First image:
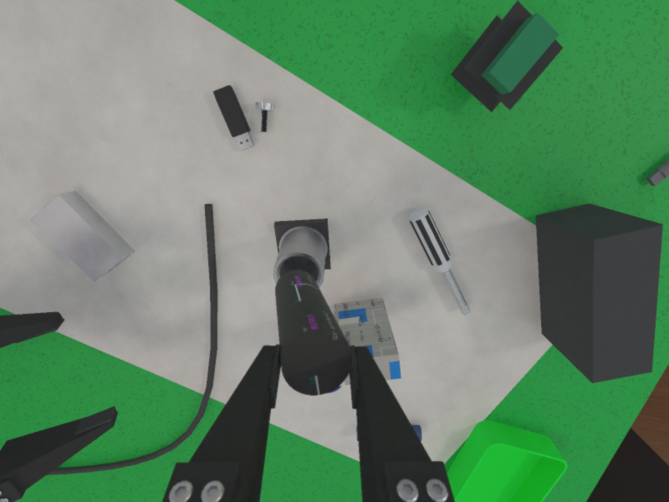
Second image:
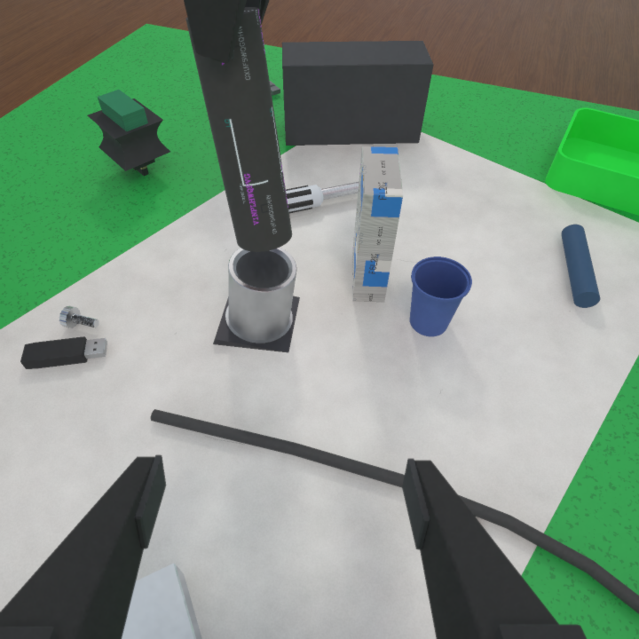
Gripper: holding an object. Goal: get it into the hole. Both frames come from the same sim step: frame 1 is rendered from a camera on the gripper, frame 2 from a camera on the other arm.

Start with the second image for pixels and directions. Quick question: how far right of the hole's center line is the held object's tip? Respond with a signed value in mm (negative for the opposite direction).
0
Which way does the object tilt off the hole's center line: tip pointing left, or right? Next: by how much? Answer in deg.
right, 13.1 degrees
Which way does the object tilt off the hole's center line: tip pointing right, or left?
right
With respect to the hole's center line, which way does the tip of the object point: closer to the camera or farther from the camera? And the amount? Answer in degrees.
closer, 14.1 degrees
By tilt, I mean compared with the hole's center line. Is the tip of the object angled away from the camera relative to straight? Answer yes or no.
no
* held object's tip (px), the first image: [296, 290]
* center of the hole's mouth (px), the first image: [298, 275]
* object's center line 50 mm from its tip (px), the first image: [303, 314]
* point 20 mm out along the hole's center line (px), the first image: [296, 288]
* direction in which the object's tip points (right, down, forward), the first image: [-0.20, -0.17, 0.96]
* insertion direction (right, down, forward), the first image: [-0.01, -0.44, 0.90]
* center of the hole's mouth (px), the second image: [262, 266]
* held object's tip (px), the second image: [264, 237]
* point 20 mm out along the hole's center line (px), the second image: [264, 241]
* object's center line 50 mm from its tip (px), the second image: [248, 149]
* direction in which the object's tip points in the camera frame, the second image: [0.10, 0.78, 0.61]
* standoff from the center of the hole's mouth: 23 mm
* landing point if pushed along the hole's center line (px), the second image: [262, 265]
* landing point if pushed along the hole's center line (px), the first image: [299, 274]
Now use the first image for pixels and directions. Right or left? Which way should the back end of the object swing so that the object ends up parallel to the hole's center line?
left
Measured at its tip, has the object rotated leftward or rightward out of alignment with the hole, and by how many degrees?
Leftward, 7.5°
